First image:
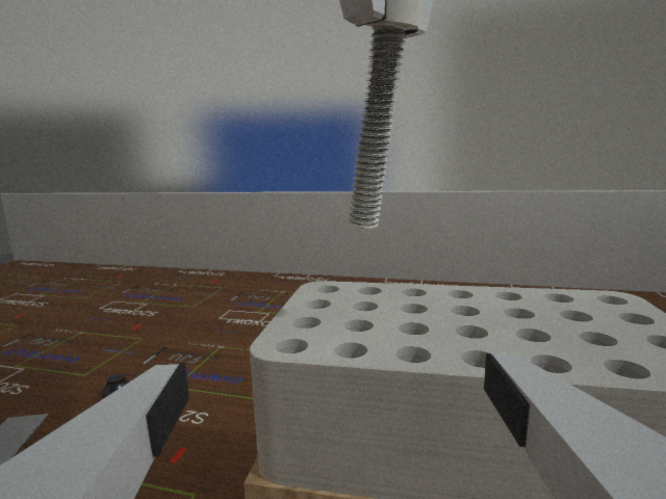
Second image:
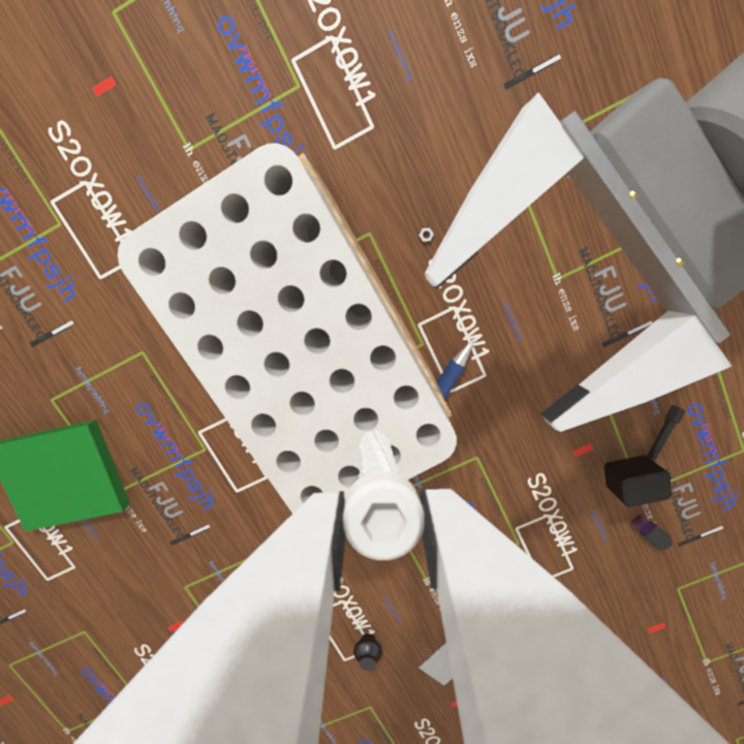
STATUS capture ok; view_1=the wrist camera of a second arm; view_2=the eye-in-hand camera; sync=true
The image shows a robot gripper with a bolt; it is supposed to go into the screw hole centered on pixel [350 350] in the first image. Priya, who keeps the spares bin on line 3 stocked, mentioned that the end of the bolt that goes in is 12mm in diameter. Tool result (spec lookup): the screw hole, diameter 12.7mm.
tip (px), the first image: [363, 224]
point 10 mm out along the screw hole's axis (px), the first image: [350, 325]
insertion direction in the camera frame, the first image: [0.03, 0.97, 0.23]
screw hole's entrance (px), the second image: [406, 397]
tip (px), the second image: [374, 444]
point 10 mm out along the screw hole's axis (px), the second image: [407, 404]
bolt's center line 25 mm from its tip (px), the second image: [376, 461]
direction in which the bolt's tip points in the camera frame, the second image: [-0.02, -0.07, 1.00]
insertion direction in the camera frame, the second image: [0.00, -0.25, 0.97]
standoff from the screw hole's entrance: 45 mm
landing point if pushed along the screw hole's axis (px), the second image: [374, 407]
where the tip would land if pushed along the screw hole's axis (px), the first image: [364, 332]
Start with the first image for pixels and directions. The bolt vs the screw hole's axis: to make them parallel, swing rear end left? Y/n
yes
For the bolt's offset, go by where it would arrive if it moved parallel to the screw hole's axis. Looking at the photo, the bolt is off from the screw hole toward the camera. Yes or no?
No
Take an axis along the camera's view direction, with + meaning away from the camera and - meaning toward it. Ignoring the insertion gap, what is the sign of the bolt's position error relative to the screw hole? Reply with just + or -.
+
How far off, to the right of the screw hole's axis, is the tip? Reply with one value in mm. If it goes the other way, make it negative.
5
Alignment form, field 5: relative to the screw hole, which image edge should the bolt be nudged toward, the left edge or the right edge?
Left edge
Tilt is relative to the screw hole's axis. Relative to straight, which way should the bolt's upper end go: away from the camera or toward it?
Its upper end should go away from the camera.
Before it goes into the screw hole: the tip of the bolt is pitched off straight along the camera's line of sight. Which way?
Away from the lens
